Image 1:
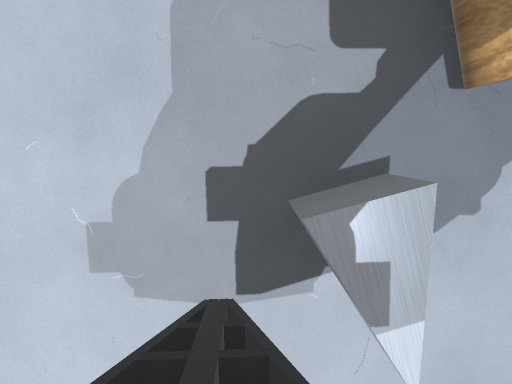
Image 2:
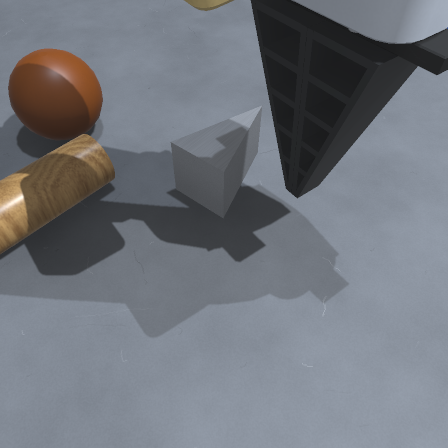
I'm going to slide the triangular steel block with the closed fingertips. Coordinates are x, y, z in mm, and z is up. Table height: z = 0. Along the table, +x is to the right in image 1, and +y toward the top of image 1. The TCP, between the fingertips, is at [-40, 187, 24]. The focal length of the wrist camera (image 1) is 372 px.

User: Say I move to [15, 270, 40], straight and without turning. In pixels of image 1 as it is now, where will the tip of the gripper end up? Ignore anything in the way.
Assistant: [432, 32]

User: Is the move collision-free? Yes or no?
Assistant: No

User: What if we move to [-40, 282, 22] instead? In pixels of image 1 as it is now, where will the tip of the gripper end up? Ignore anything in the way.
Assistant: [214, 5]
